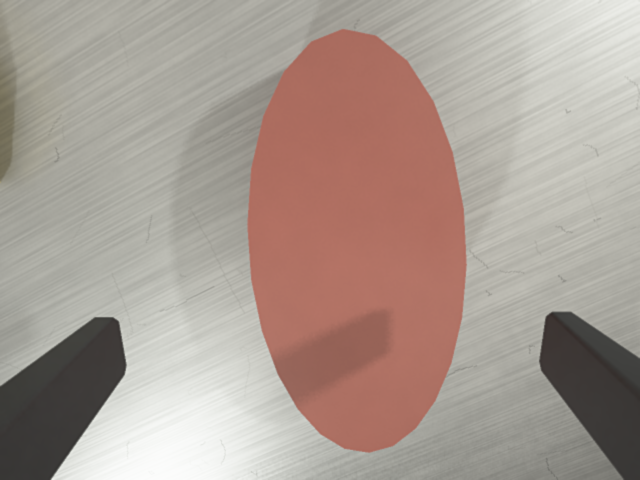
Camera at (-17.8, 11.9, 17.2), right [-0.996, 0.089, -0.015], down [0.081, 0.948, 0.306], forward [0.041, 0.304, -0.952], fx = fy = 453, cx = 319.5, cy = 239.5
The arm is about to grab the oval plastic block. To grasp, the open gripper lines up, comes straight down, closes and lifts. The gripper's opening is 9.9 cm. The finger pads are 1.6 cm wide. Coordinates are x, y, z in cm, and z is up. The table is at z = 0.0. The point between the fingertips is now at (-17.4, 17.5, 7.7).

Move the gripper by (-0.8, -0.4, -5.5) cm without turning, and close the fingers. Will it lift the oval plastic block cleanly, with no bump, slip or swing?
Yes

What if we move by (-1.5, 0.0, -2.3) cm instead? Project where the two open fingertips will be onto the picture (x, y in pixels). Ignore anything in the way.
(209, 298) and (560, 293)

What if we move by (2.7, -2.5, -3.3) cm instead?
(61, 217) and (399, 212)
